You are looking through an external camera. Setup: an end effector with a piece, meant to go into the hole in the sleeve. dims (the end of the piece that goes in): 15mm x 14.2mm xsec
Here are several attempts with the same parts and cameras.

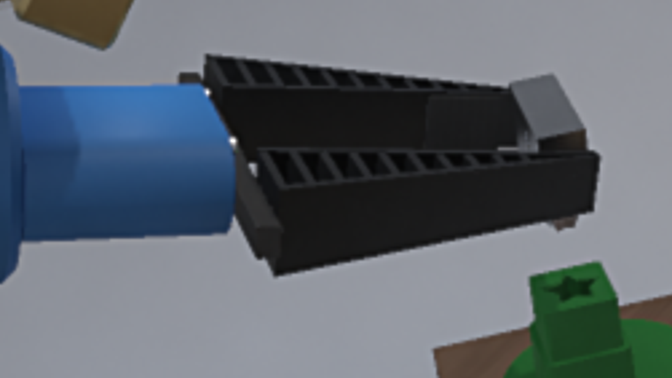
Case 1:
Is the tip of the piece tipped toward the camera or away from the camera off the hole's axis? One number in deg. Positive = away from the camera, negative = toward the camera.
0
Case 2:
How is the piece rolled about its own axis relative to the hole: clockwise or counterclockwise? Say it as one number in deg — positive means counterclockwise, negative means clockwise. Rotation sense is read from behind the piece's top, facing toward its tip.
0

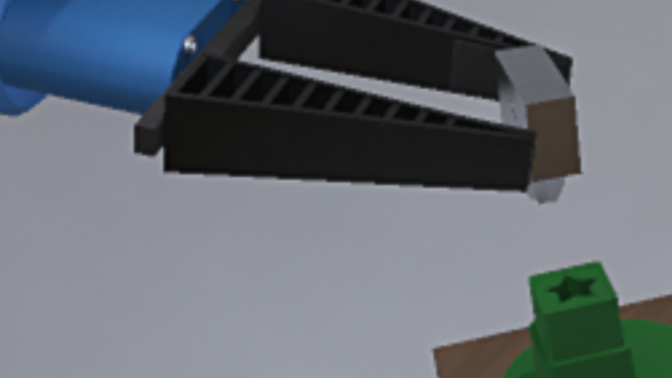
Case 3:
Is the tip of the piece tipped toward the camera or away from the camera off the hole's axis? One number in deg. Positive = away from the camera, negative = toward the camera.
-1
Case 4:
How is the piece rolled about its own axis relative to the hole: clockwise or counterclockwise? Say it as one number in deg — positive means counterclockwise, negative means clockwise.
+1

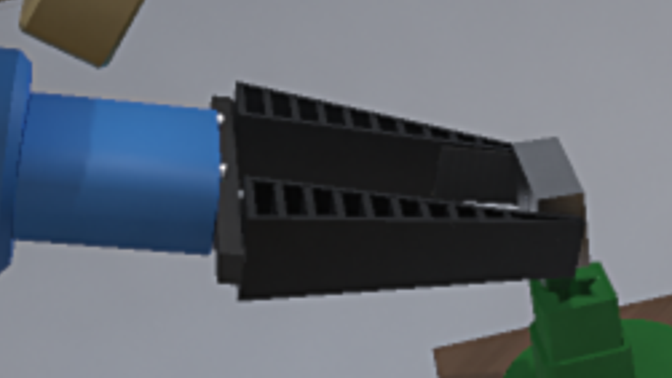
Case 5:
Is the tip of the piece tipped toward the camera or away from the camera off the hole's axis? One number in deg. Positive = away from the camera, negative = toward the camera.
-2
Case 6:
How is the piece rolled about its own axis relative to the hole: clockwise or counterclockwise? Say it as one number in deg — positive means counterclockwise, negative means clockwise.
-2

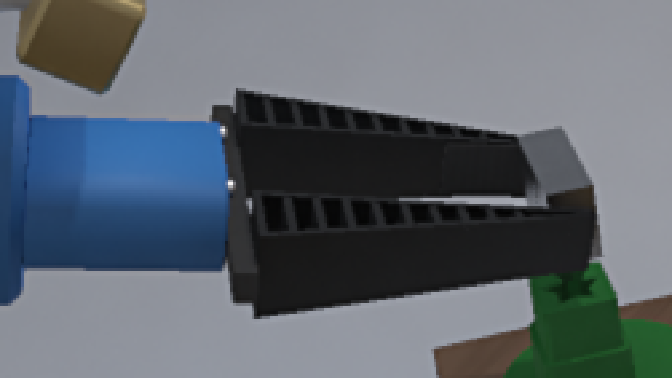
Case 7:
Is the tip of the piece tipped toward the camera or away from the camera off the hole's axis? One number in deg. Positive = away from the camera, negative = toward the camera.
0
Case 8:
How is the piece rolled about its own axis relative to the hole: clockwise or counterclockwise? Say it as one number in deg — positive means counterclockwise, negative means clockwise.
0
